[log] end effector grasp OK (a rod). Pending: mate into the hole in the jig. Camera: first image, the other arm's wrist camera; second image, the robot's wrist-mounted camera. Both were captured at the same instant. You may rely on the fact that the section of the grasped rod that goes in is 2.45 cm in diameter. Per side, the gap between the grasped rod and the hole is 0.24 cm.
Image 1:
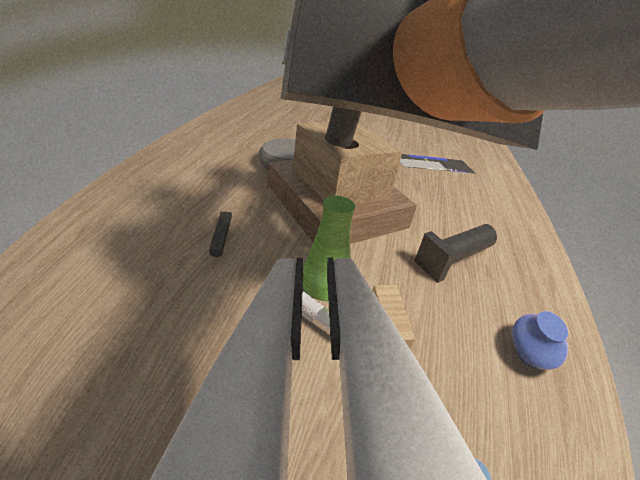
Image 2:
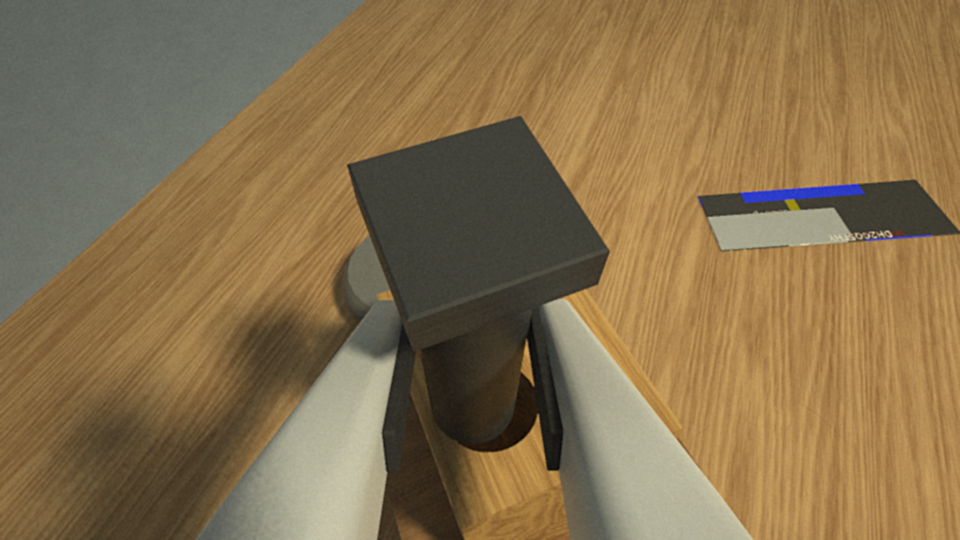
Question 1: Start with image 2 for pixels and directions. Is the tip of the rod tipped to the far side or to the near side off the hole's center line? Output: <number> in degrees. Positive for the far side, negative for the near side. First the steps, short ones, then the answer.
If it were straight, the rod would be seen about 28° from end-on
It's seen about 20° from end-on
Its rear end leans 28 - 20 = 8° to the near side, so its tip points to the far side
Answer: 8
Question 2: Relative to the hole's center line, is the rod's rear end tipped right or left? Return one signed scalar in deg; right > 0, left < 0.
3
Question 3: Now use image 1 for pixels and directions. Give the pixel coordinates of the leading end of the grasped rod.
x=338, y=139
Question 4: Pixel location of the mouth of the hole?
x=343, y=142
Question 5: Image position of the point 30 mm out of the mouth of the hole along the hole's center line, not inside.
x=348, y=111
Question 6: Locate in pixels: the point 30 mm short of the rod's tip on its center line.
x=346, y=110
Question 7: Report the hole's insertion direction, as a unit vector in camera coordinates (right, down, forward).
[-0.12, 0.78, 0.61]
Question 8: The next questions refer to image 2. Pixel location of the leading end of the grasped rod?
x=472, y=402
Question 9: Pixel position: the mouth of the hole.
x=488, y=404
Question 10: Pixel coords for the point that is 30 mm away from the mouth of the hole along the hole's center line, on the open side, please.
x=482, y=349
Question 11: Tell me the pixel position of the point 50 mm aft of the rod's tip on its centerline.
x=472, y=322
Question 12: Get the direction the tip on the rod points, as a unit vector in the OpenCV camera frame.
[-0.01, 0.55, 0.84]
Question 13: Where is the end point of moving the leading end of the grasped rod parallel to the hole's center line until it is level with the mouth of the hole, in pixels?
x=473, y=405
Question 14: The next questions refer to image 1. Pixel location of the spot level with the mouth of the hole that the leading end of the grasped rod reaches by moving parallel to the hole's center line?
x=338, y=142
